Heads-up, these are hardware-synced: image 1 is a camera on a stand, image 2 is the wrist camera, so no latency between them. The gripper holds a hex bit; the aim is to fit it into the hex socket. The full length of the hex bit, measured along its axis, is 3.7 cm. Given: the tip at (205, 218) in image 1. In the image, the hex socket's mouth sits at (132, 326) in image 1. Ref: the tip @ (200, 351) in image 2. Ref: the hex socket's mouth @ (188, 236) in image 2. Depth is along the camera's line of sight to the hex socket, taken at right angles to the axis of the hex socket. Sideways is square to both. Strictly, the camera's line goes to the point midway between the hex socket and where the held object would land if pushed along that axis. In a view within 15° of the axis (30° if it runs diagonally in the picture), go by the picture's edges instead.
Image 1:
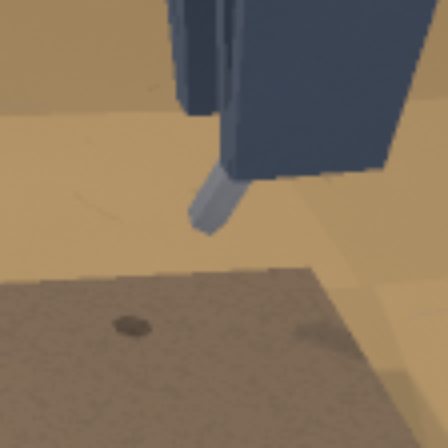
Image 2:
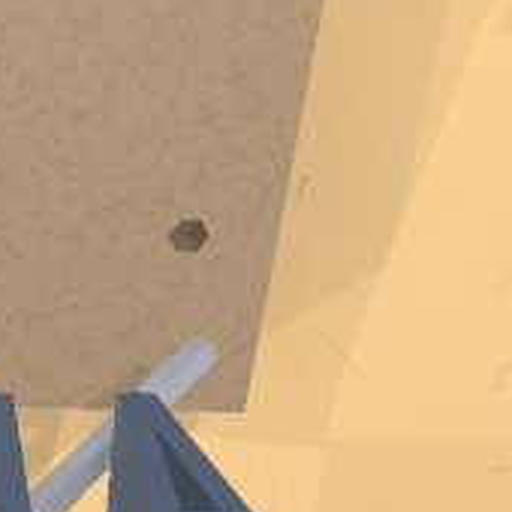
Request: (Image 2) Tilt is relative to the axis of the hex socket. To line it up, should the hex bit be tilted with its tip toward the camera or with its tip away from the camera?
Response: Tilt it 15° with its tip toward the camera.

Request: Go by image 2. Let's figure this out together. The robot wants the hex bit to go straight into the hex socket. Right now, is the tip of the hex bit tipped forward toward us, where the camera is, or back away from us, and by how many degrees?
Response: Back away from us, 15 degrees.

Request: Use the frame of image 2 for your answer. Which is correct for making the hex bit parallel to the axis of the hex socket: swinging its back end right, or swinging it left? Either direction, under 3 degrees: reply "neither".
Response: Right

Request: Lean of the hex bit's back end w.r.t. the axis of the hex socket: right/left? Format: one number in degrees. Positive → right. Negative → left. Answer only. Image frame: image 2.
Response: -32

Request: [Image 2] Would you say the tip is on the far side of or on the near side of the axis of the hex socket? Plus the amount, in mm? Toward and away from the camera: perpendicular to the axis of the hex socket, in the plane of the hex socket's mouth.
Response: Far side, 6.5 mm

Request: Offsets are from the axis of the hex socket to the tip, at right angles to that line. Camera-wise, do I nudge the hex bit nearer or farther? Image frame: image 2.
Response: nearer
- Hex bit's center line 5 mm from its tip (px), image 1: (217, 199)
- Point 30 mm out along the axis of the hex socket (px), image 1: (153, 82)
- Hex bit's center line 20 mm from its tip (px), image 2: (111, 439)
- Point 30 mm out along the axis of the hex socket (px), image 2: (239, 381)
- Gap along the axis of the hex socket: 12.9 mm
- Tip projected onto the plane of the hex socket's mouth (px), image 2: (181, 292)
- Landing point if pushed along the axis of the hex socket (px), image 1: (195, 322)
